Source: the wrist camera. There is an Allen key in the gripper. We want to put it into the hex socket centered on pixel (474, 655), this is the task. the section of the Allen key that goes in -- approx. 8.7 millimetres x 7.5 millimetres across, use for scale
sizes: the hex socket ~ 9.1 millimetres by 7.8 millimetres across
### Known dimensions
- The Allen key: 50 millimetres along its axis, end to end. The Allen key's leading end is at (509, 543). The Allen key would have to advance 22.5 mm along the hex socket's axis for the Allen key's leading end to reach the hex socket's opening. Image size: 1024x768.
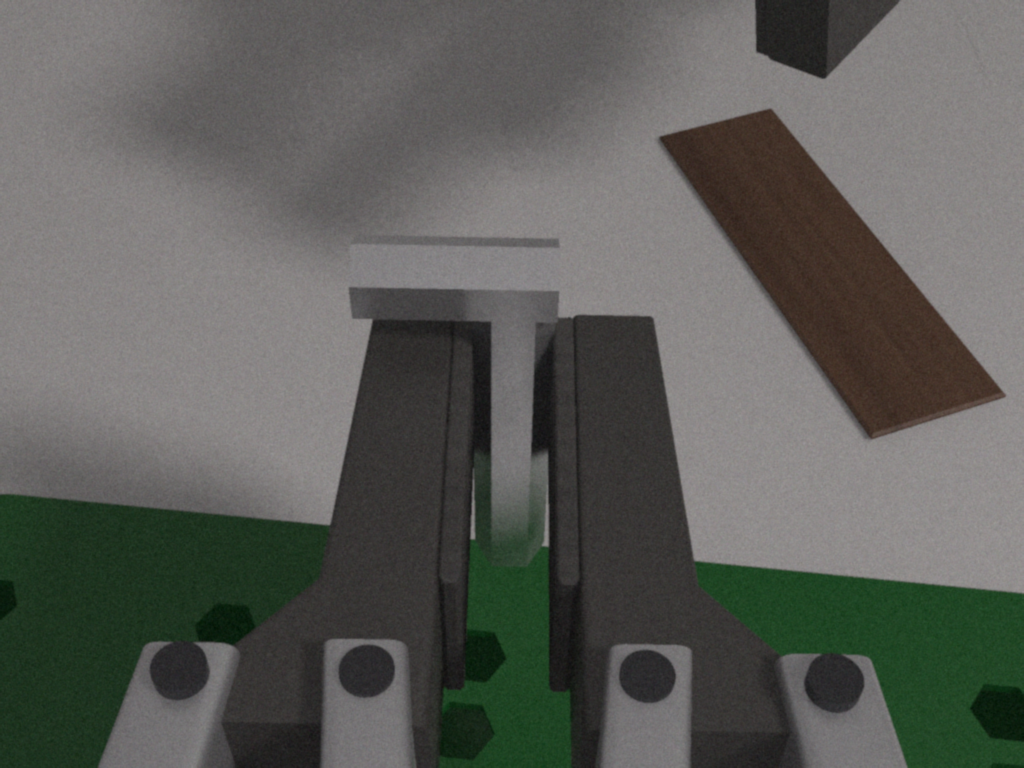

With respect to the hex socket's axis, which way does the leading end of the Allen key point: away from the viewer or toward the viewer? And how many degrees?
0.4° toward
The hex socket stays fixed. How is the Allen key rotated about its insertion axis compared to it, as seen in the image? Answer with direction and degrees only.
counterclockwise 6.9 degrees
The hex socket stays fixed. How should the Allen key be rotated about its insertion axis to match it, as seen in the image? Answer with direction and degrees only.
clockwise 6.9 degrees
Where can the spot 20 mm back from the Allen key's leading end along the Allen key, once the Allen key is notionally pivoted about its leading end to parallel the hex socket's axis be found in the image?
(504, 443)
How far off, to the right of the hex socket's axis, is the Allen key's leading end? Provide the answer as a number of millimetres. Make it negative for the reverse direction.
5.7
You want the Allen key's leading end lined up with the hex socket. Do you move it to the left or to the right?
Left
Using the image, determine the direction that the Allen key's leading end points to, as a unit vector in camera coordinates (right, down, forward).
[-0.01, 0.67, 0.74]
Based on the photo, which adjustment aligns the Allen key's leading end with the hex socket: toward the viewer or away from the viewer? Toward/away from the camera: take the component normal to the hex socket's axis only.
Toward
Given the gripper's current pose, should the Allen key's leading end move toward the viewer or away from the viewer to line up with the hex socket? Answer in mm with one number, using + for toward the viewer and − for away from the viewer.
2.5
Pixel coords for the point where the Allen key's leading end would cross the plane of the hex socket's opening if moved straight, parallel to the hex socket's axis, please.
(514, 636)
